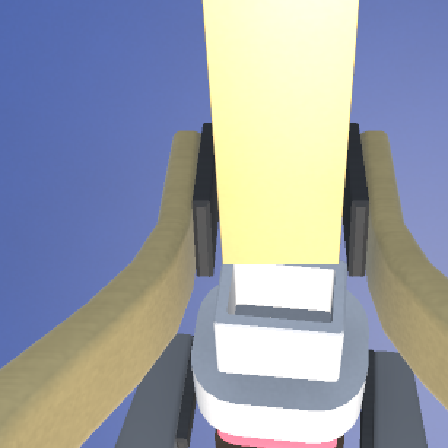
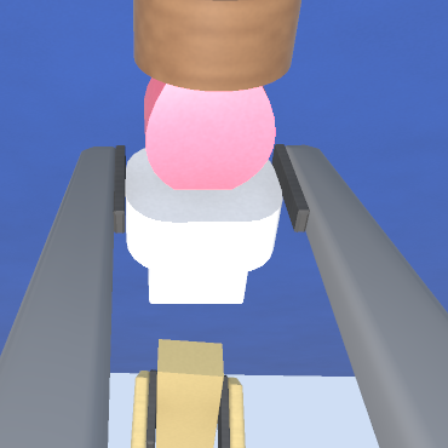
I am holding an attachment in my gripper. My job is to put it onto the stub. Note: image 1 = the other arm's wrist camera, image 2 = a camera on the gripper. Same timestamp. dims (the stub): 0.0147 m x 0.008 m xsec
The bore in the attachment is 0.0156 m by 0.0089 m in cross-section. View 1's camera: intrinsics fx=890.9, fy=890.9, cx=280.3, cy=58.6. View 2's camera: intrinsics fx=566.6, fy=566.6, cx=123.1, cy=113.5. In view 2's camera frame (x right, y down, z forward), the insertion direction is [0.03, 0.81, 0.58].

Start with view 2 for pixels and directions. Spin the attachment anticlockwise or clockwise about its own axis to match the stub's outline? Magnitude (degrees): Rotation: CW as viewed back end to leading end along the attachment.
5° clockwise

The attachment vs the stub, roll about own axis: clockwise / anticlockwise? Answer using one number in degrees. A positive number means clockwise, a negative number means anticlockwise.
-5

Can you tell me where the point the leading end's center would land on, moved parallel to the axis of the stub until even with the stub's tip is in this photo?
(189, 336)

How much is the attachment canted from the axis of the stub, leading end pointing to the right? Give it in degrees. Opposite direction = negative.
0

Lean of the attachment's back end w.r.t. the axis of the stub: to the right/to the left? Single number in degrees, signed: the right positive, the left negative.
0

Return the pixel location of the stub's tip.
(190, 357)

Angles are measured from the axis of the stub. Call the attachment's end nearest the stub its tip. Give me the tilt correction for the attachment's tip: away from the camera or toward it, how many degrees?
Away from the camera, 2°

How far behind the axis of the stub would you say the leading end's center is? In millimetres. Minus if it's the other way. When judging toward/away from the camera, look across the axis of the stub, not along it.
+5.2

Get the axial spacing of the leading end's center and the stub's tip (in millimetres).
20.8

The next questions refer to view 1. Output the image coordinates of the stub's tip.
(280, 238)

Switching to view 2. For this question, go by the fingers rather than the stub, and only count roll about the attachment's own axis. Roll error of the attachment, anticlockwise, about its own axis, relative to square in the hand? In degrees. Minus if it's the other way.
0

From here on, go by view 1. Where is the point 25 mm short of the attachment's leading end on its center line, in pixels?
(280, 366)

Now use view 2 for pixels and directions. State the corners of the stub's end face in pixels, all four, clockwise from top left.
(158, 339), (222, 343), (223, 376), (157, 371)

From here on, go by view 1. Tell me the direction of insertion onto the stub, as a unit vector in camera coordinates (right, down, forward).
[0.00, -0.73, -0.68]

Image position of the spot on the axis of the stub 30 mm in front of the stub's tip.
(280, 354)

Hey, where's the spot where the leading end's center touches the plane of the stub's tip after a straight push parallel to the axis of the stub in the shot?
(282, 205)

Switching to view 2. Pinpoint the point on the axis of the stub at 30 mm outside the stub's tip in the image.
(196, 272)

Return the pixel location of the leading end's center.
(193, 280)

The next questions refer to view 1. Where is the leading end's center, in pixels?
(281, 291)
